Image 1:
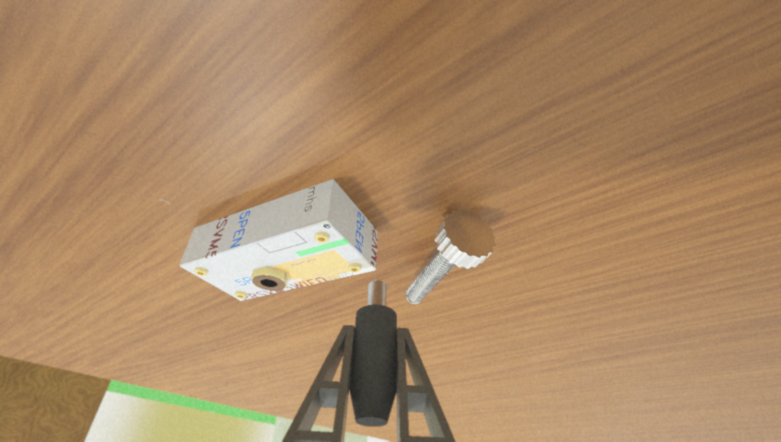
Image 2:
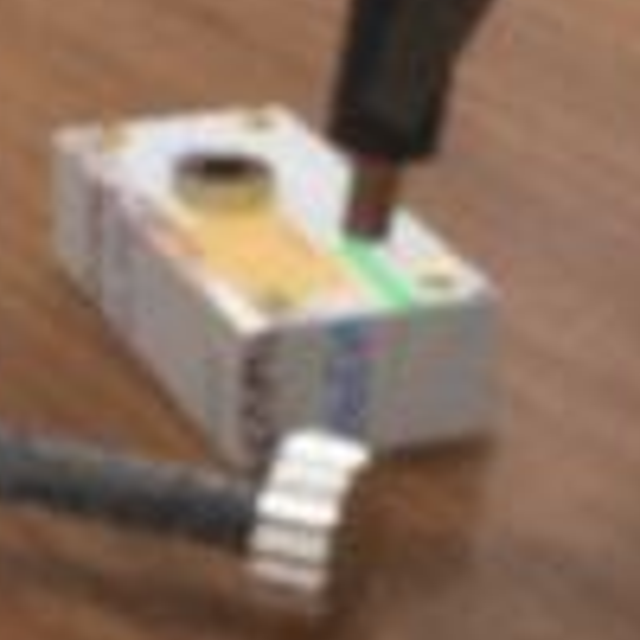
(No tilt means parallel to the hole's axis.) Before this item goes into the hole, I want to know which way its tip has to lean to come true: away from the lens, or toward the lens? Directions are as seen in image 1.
Toward the lens

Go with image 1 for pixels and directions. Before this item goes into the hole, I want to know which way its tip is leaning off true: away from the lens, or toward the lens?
Away from the lens

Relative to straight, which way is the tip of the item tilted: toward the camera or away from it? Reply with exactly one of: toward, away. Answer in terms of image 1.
away

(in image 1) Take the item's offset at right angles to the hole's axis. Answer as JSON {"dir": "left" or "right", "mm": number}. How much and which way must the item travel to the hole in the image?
{"dir": "left", "mm": 36}

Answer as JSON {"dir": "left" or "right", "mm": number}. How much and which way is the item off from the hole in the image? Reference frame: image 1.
{"dir": "right", "mm": 36}

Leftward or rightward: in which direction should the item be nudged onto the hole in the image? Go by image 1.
Leftward

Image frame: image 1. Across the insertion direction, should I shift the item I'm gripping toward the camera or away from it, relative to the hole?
I should shift it away from the camera.

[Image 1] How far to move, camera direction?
26 mm away from the camera.

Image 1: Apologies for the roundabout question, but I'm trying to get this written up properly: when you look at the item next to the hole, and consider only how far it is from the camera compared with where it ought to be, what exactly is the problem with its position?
It's too close to the camera
